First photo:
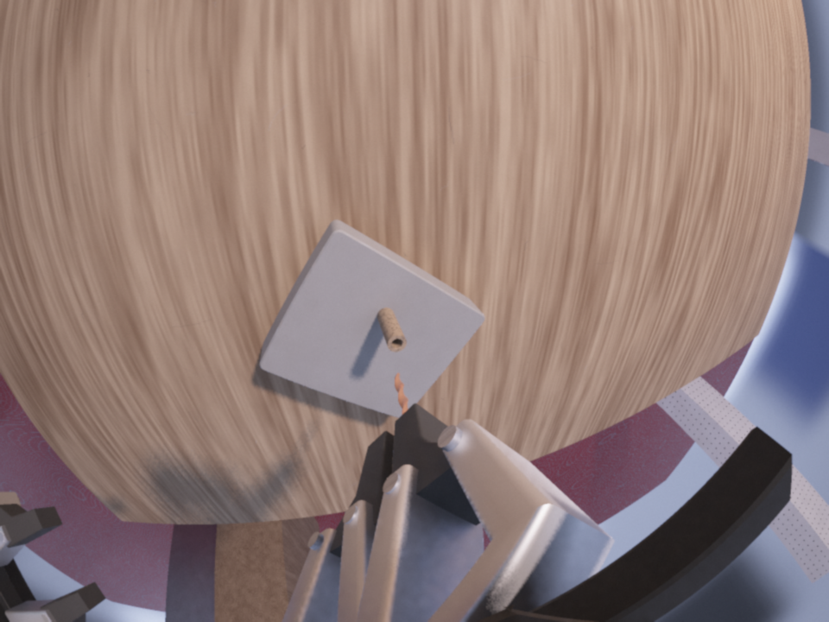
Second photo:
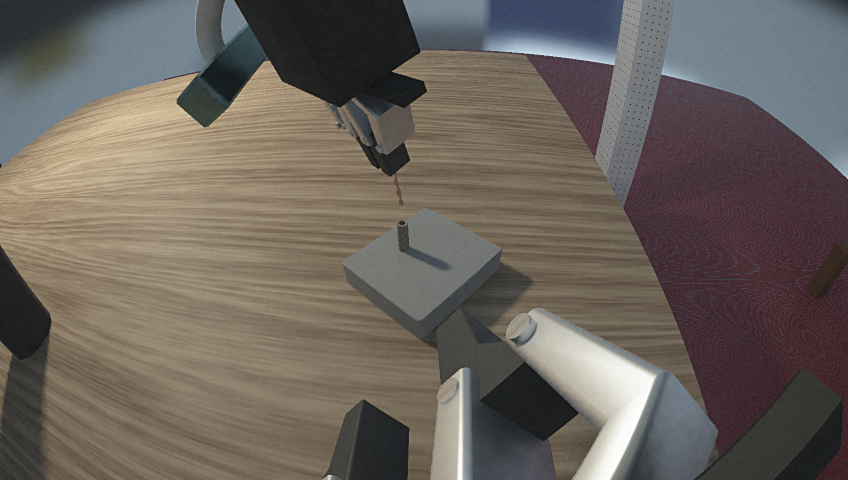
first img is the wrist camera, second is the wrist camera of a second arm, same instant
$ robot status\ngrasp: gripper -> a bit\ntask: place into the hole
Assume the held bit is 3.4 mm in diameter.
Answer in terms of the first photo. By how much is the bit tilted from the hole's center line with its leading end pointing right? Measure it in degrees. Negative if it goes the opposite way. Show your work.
Leading end at (397, 376)
10 mm back along its center line: (401, 392)
If it were straight, that would be at (403, 394)
The difference has a component of 1.6 px left
At about 2.95 px/mm, that's 1.6 / 2.95 = 0.5 mm
Its back end leans asin(0.5 / 10) = 3° that way, so its leading end points right
Answer: 3
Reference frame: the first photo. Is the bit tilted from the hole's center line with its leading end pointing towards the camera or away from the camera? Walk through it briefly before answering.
If it were straight, the bit would be seen about 42° from end-on
It's seen about 35° from end-on
Its back end leans 42 - 35 = 7° towards the camera, so its leading end points away from the camera
Answer: away
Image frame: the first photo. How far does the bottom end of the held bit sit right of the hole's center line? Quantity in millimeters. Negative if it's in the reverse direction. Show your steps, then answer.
Leading end at (397, 376), hole at (397, 343)
Gap along the axis ≈ 18.6 mm
Pushed straight in, it lands at (386, 347)
Its miss has a component of 11.1 px left
Scale that way ≈ 2.46 px/mm
Offset = 11.1 / 2.46 = 4.5 mm
Answer: -4.5
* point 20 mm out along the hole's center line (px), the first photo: (409, 374)
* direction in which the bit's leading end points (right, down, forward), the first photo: [-0.19, -0.39, 0.90]
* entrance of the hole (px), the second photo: (402, 222)
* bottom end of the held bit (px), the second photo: (401, 204)
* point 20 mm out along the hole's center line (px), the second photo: (400, 199)
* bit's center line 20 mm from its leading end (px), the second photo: (395, 180)
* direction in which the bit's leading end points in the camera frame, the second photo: [0.12, 0.70, 0.70]
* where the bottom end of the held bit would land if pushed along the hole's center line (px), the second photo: (402, 226)
